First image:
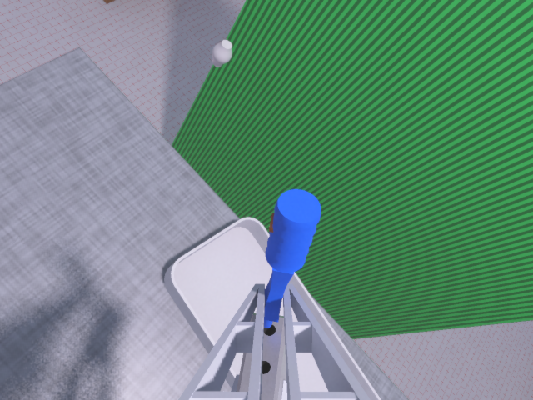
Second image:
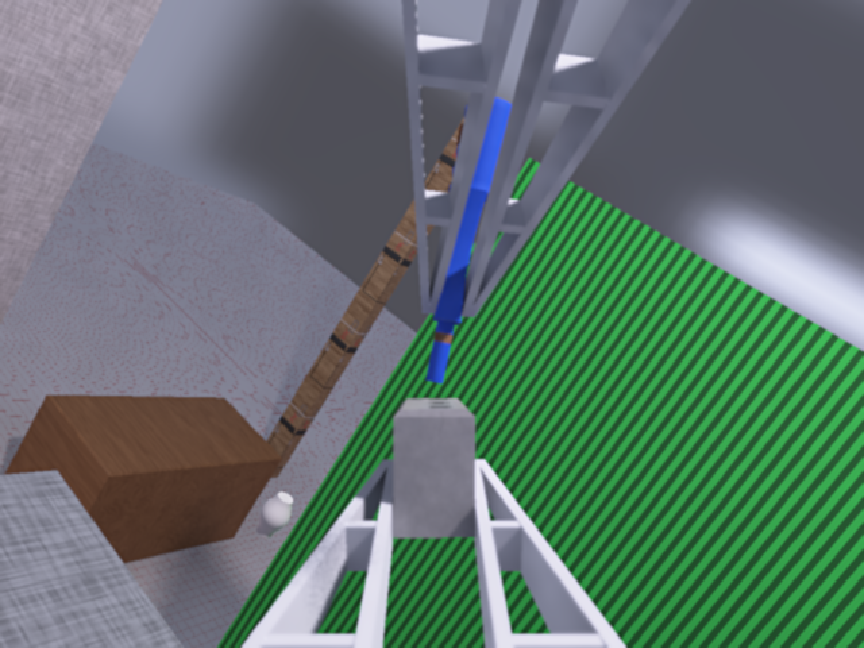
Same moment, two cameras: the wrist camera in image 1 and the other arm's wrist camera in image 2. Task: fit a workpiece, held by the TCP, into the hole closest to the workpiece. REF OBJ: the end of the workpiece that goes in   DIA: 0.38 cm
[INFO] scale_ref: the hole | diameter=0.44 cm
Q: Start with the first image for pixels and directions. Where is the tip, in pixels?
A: [266, 322]

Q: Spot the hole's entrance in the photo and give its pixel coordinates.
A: [269, 329]

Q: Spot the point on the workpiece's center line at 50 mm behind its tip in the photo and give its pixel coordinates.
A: [289, 239]

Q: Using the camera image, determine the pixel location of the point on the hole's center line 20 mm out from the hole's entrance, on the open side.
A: [264, 302]

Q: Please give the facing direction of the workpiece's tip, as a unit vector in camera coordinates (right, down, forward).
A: [-0.12, 0.65, 0.75]

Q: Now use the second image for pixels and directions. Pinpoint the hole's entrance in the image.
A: [437, 399]

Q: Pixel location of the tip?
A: [434, 381]

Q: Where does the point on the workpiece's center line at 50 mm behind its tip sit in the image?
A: [479, 163]

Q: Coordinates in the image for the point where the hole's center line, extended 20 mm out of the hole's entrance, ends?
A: [437, 308]

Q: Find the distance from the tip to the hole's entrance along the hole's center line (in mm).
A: 3.8 mm

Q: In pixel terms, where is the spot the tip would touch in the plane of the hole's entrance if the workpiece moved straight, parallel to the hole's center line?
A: [434, 399]

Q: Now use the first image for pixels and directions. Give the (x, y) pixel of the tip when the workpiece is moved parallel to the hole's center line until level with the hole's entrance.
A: [267, 327]

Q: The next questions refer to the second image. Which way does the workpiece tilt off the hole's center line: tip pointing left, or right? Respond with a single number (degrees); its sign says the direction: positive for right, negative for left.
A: -12

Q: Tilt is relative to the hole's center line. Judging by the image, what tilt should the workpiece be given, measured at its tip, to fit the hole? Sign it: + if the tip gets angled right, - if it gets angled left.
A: 12°

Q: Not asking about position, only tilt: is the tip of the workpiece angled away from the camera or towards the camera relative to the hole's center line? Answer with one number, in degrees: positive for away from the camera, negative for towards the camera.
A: -1

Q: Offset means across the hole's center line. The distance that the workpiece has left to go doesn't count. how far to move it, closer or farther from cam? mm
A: closer, 0.6 mm
